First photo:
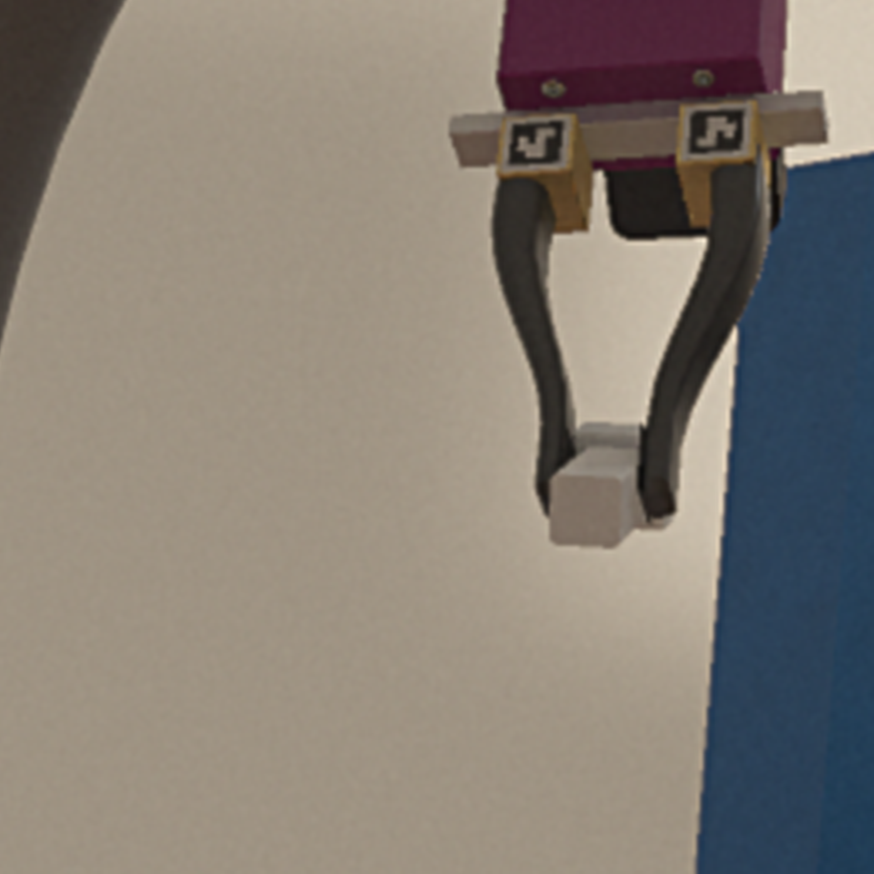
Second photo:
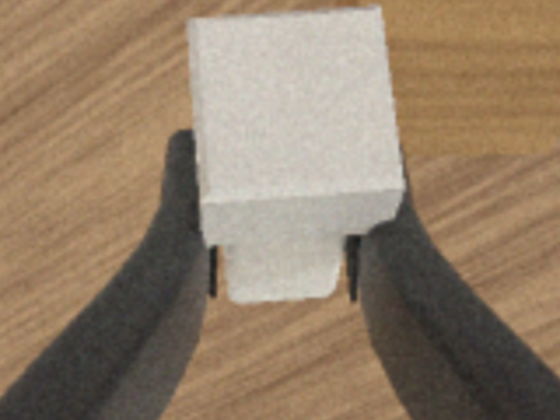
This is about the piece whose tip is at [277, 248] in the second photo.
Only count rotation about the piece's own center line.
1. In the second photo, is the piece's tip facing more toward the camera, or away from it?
away
